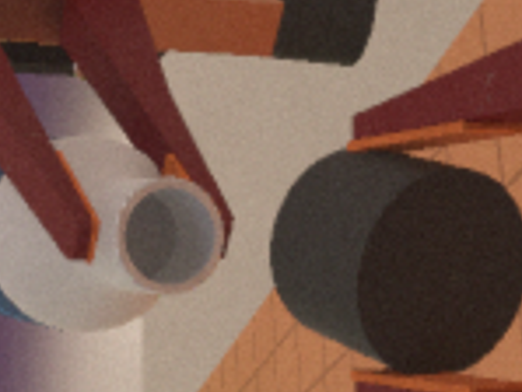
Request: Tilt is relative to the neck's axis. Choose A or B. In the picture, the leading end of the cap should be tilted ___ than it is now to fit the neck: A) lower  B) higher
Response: A

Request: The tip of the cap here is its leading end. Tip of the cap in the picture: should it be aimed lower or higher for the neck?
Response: lower

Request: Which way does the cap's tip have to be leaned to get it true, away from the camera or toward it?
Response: Away

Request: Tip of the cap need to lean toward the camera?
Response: No

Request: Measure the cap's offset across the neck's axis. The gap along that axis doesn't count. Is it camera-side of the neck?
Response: No.

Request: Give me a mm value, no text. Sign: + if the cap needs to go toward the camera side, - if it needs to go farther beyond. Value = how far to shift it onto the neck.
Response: 3

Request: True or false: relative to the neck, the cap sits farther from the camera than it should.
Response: True
